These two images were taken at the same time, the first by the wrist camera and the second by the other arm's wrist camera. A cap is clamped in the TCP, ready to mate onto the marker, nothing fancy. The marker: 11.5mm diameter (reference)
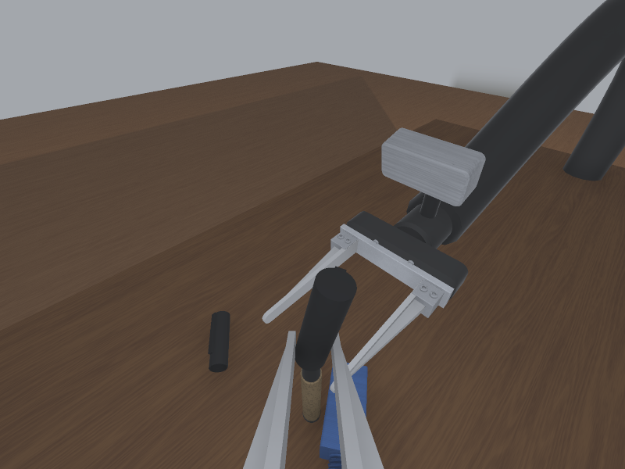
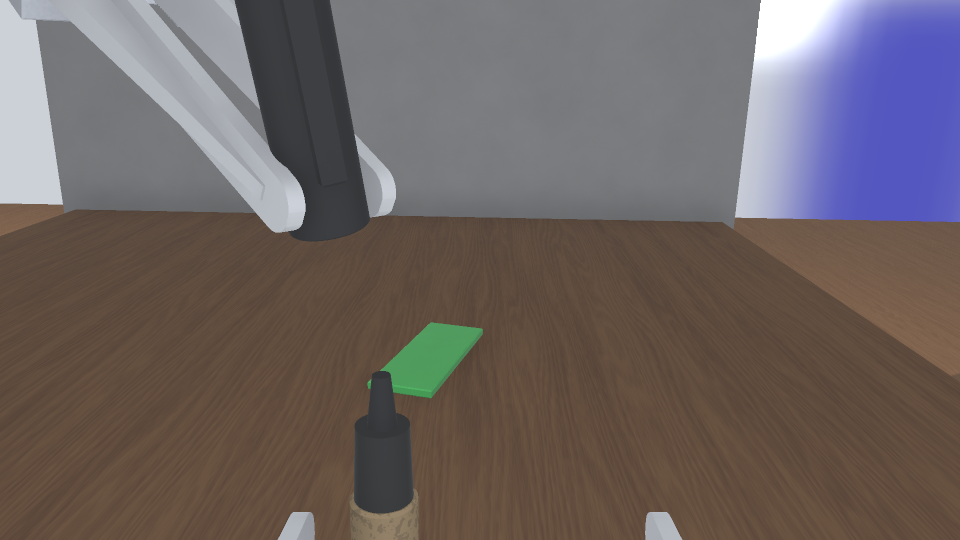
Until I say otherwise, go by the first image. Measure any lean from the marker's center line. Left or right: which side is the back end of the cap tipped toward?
Right
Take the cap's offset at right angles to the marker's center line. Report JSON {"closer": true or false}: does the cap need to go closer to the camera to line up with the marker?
{"closer": false}
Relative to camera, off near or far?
Near
